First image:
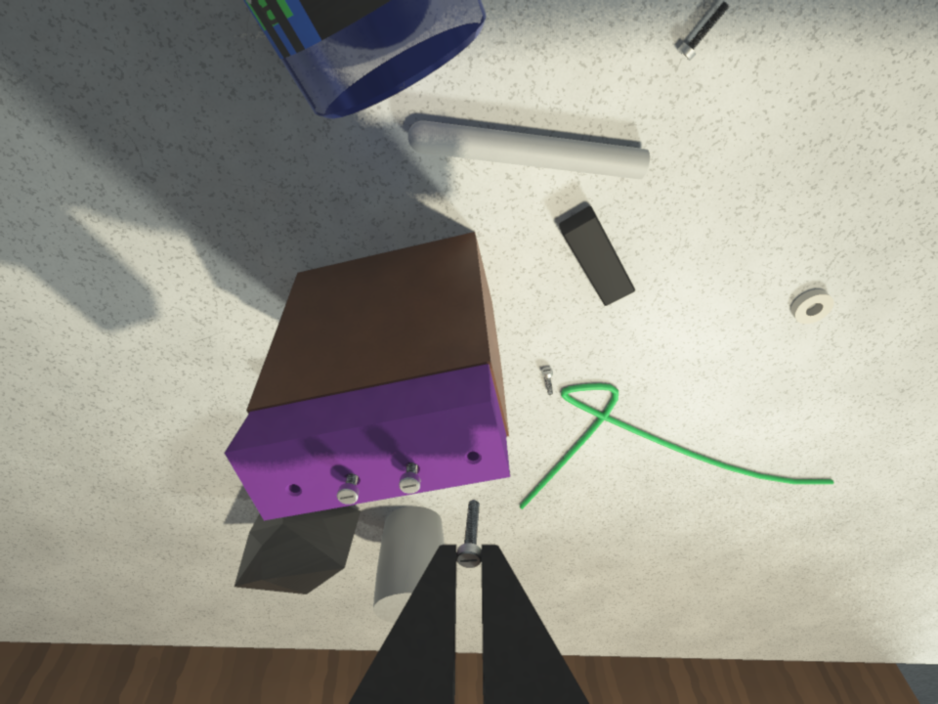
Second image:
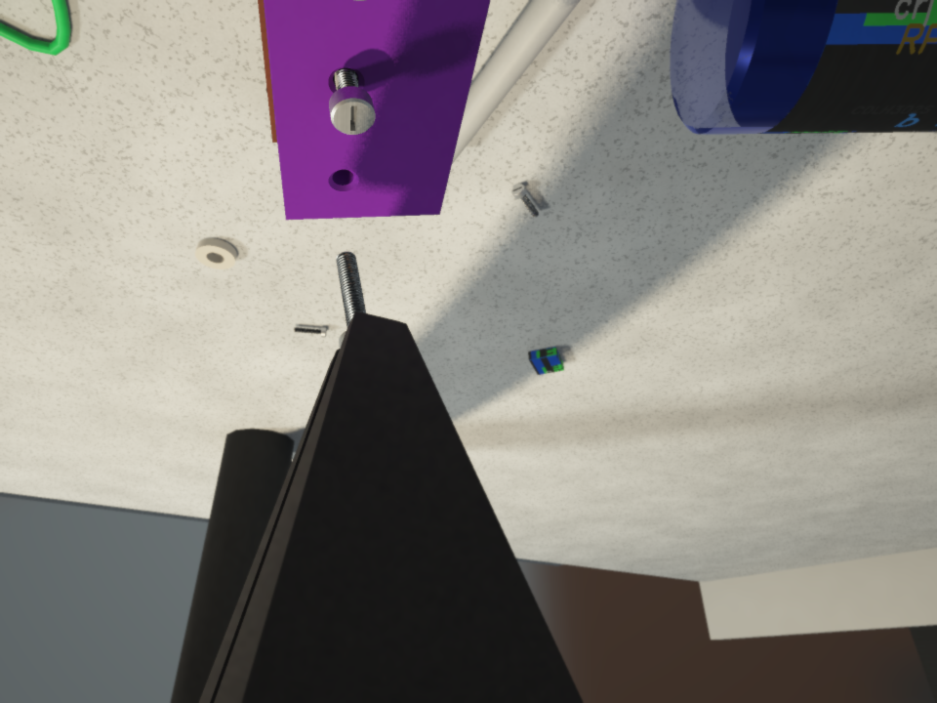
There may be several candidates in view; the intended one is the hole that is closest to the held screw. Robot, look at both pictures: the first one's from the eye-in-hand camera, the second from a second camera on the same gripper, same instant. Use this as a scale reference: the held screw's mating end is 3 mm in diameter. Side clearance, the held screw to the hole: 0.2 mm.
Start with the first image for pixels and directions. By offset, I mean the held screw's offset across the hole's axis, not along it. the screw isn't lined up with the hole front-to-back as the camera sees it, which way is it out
back, away from the camera

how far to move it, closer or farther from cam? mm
closer, 1.7 mm

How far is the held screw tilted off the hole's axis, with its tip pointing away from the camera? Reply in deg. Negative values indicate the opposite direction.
-1

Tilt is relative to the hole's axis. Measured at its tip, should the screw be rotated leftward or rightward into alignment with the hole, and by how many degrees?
Leftward, 5°

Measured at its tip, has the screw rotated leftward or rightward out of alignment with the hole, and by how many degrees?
Rightward, 5°
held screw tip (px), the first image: (474, 503)
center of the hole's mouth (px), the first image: (473, 457)
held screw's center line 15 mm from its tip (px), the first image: (469, 552)
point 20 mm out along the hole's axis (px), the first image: (473, 511)
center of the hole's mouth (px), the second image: (343, 180)
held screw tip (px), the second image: (345, 257)
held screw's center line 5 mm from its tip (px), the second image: (350, 283)
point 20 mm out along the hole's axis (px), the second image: (361, 282)
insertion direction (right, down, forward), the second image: [-0.22, -0.87, 0.44]
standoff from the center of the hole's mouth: 15.6 mm
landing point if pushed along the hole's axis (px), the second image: (333, 179)
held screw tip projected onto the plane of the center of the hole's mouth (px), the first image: (473, 462)

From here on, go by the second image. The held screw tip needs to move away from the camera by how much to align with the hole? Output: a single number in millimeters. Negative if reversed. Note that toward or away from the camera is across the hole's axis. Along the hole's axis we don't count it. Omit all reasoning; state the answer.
0.5
